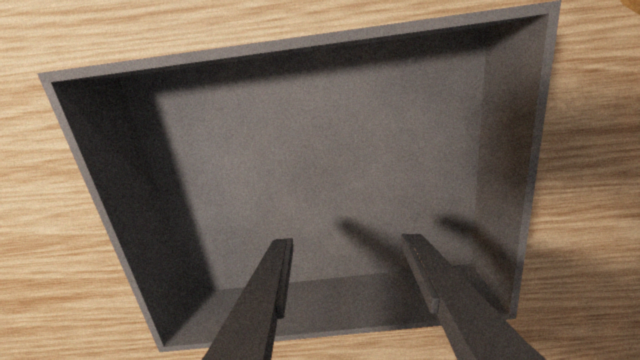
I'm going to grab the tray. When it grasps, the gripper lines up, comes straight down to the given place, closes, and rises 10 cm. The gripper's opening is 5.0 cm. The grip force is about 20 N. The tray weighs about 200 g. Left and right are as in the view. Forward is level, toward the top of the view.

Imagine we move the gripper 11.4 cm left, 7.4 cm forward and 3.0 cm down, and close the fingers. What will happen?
A finger hits the tray on the way in.
